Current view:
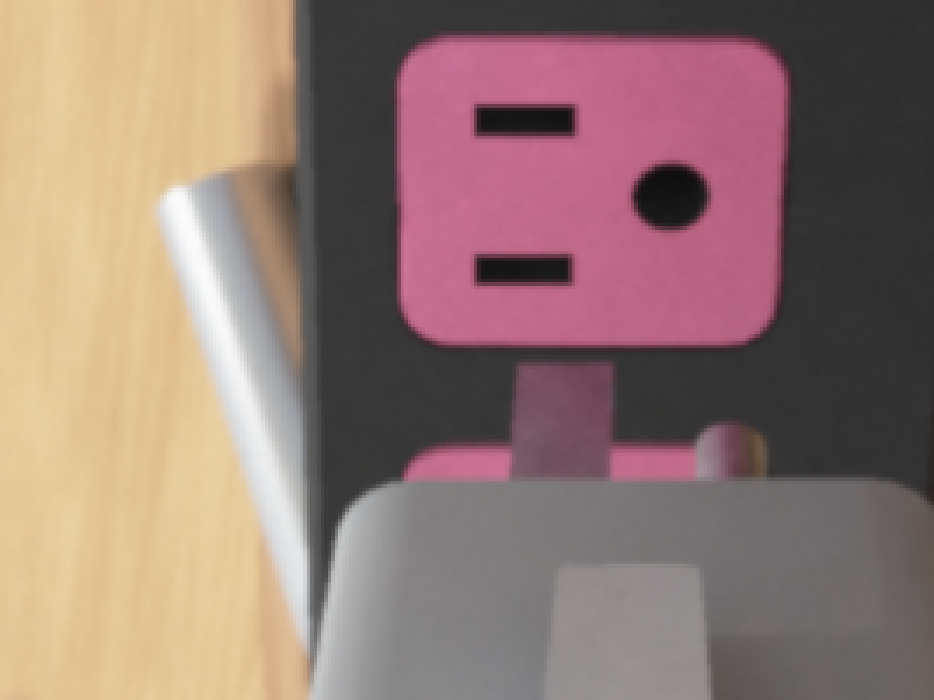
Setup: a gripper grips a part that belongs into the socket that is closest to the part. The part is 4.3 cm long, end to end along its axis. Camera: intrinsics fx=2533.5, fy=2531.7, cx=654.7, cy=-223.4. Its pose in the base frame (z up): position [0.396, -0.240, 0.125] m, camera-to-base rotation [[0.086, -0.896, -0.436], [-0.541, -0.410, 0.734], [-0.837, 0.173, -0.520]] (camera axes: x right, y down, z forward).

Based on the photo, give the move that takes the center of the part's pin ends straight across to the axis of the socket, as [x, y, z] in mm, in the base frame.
[5.8, 2.2, 2.7]

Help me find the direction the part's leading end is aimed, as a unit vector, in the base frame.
[-0.05, 0.84, -0.54]

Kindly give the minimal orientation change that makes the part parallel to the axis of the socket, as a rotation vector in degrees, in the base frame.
[2, 1, 2]

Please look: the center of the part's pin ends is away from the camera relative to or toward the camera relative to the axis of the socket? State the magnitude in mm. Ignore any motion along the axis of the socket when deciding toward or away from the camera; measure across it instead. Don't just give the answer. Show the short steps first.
Leading end at (643, 447), socket at (592, 196)
Gap along the axis ≈ 23.0 mm
Pushed straight in, it lands at (632, 265)
Its miss has a component of 70.7 px away from the camera
Scale that way ≈ 11.5 px/mm
Offset = 70.7 / 11.5 = 6.1 mm
Answer: away, 6.1 mm

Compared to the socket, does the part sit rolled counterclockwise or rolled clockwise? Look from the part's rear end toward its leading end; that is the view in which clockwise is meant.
counterclockwise

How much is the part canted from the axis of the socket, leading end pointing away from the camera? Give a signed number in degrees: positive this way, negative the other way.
-2

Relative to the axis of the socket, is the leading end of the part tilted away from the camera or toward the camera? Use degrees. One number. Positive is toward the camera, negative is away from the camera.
2

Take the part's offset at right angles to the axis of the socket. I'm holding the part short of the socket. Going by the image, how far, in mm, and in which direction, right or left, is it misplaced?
2.7 mm, right

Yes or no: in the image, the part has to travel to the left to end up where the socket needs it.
Yes

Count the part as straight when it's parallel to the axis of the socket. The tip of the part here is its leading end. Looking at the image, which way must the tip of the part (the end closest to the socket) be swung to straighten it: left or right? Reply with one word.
left
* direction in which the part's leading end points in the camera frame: [0.00, -0.39, 0.92]
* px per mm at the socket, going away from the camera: 11.6
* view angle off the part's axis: 38 deg
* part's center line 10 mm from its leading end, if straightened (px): (648, 542)
